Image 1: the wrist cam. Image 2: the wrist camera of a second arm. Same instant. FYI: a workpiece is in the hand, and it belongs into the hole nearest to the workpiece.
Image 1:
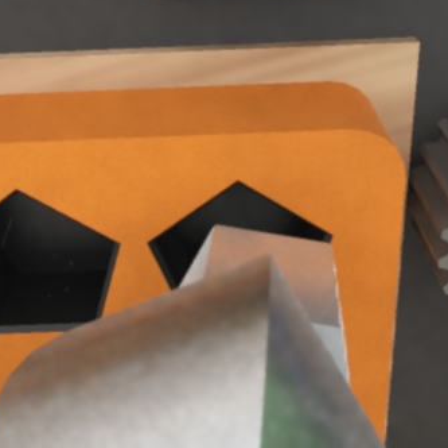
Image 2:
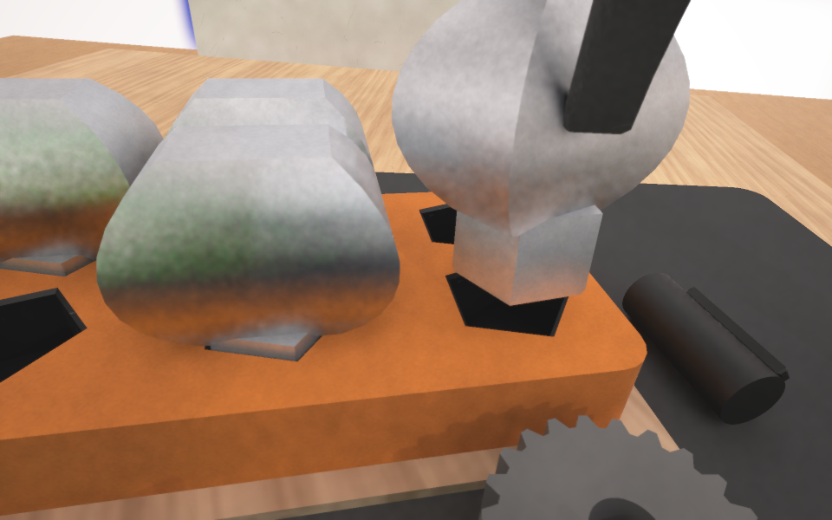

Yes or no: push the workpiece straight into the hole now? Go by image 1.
No. Swing the workpiece's back end 6° to the right, pivoting on its tip. Roll it 26° clockwise, as seen from its back end. Shift the workpiece 3.0 mm to the left. Then push it straight in.
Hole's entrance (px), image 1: [240, 263]
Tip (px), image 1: [260, 295]
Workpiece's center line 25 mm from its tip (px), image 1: [252, 421]
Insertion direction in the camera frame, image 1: [-0.01, -0.40, 0.91]
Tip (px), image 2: [518, 273]
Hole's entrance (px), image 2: [507, 294]
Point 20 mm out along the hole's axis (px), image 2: [520, 225]
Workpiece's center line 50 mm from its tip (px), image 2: [554, 44]
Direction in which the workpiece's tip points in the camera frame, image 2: [-0.04, 0.89, 0.46]
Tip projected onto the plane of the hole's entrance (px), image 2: [512, 302]
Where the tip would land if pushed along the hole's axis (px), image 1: [257, 262]
